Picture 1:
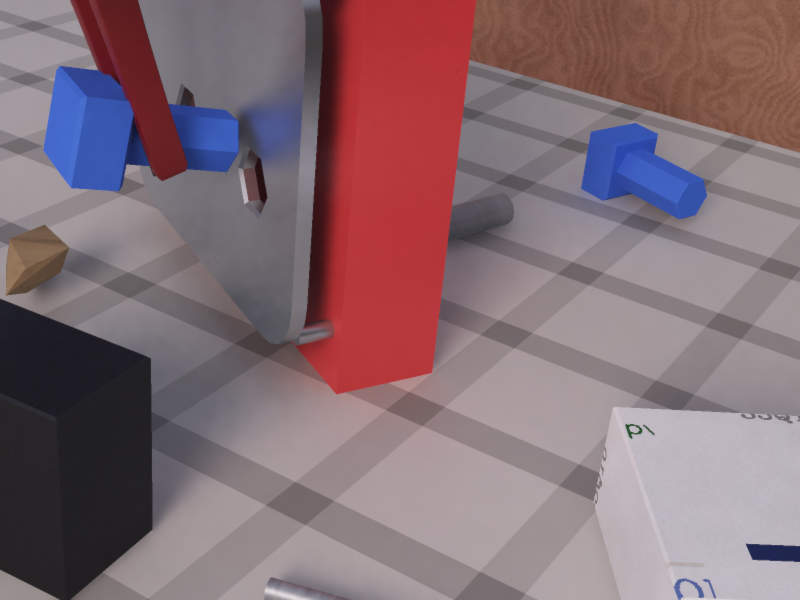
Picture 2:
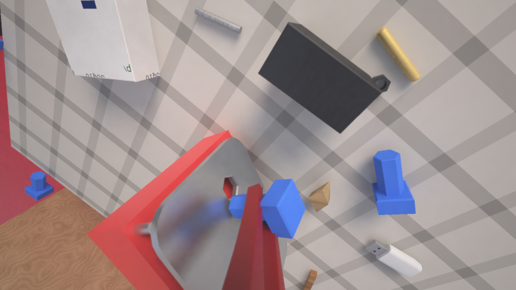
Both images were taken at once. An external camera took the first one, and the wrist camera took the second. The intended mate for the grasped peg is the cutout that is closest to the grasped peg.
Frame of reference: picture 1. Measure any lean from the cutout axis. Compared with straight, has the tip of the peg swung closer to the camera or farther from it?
farther
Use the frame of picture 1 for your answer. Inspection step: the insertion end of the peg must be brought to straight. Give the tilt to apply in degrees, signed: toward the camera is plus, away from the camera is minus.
5°
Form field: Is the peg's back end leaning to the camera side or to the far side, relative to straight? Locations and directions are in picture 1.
The back end leans 5° to the camera side.
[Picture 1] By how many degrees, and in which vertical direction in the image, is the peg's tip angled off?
11° down
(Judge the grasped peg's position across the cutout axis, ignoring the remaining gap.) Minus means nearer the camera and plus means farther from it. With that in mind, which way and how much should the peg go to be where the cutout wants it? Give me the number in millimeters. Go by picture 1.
-5.9 mm
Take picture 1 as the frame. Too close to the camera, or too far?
Too far.
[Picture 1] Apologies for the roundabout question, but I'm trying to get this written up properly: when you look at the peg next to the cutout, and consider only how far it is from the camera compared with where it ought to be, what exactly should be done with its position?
Move it closer to the camera
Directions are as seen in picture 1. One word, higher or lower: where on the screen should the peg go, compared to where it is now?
lower
